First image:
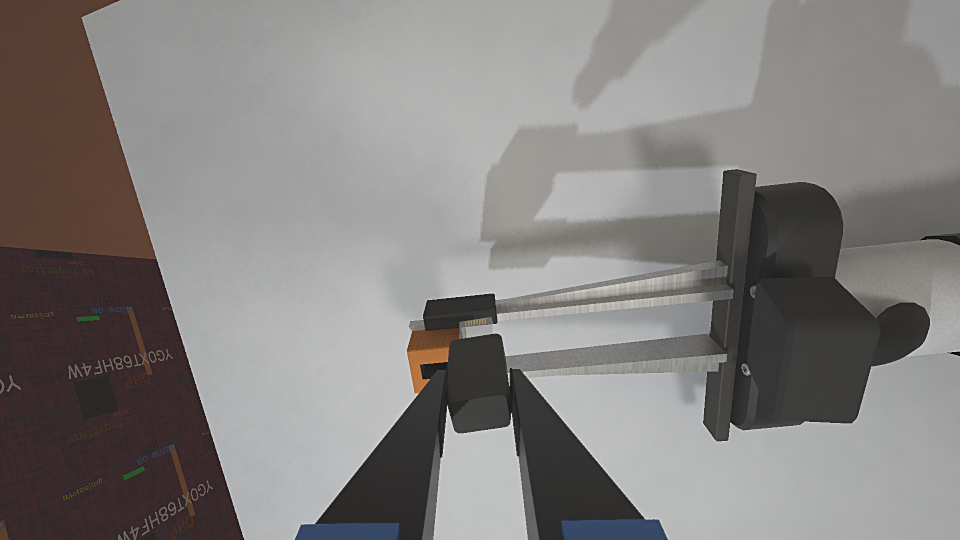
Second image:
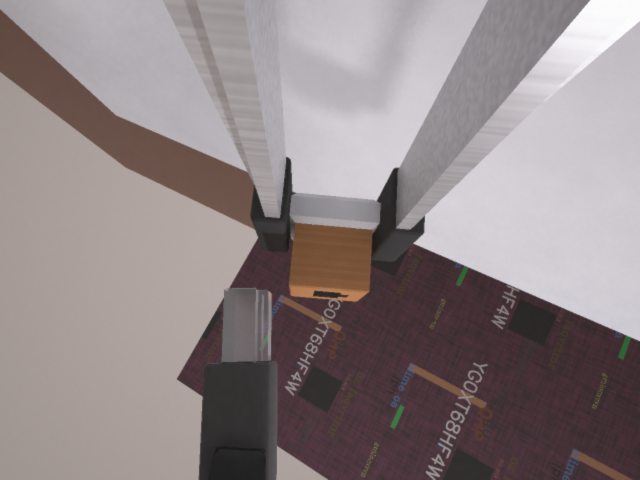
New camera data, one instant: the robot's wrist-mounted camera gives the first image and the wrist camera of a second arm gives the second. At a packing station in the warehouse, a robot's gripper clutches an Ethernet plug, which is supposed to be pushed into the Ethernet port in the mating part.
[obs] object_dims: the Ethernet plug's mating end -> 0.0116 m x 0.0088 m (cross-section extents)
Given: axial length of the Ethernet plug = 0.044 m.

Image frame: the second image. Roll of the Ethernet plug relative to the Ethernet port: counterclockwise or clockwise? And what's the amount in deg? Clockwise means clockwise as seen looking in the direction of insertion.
counterclockwise, 4°
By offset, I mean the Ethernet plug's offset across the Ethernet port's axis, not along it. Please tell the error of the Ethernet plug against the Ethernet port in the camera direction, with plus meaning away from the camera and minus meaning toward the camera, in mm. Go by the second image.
-17.4 mm
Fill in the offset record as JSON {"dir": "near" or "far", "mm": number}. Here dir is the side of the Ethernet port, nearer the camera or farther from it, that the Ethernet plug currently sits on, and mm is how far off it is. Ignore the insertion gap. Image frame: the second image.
{"dir": "near", "mm": 17.4}
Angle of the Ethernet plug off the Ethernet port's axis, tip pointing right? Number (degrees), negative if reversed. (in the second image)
-6
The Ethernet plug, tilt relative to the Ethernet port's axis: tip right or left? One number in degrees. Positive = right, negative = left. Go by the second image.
-6
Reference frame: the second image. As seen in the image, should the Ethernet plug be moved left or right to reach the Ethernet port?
Right
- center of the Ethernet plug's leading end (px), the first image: (477,326)
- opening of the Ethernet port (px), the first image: (436,370)
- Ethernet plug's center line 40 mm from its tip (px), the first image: (479,405)
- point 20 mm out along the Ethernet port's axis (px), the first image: (431,403)
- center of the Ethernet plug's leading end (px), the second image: (245,291)
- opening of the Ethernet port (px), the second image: (326,294)
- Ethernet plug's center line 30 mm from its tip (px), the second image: (241,438)
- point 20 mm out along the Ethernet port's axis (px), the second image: (320,373)
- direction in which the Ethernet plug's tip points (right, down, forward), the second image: [-0.02, -0.97, 0.25]
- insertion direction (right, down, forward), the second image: [0.08, -0.96, 0.25]
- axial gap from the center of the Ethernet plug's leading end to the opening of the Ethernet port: 3.2 mm
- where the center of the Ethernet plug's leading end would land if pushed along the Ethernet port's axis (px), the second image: (247,277)
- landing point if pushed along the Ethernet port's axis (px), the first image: (477,322)
